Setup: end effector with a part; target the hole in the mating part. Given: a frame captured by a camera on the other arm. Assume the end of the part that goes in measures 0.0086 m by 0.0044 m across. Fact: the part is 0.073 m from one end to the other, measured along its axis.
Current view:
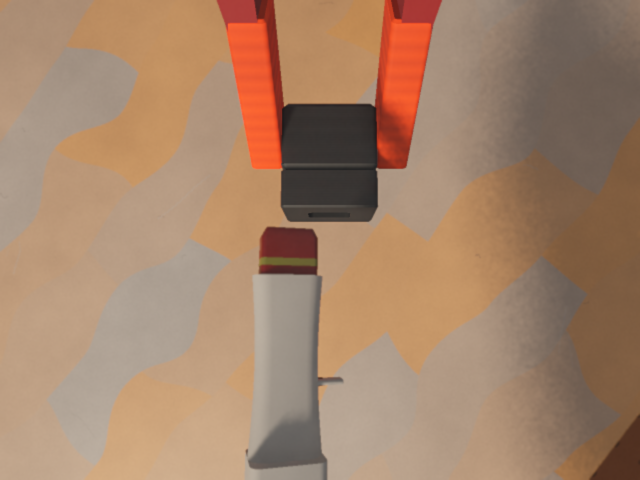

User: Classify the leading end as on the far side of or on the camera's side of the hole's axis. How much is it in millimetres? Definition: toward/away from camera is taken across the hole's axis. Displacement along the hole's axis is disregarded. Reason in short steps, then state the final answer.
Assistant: Leading end at (288, 229), hole at (329, 215)
Gap along the axis ≈ 9.0 mm
Pushed straight in, it lands at (289, 173)
Its miss has a component of 39.8 px towards the camera
Scale that way ≈ 1.27 px/mm
Offset = 39.8 / 1.27 = 31.3 mm
So: 31.3 mm to the camera's side

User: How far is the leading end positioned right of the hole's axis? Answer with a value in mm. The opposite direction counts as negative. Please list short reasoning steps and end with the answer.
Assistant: Leading end at (288, 229), hole at (329, 215)
Gap along the axis ≈ 9.0 mm
Pushed straight in, it lands at (289, 173)
Its miss has a component of 38.7 px left
Scale that way ≈ 5.14 px/mm
Offset = 38.7 / 5.14 = 7.5 mm
So: -7.5

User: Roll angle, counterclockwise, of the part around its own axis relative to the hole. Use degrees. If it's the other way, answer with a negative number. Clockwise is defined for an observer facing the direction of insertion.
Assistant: -16
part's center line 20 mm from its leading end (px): (286, 362)
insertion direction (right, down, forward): [0.00, -0.99, 0.15]
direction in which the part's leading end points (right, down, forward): [0.00, -0.99, 0.15]
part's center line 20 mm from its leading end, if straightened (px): (286, 362)
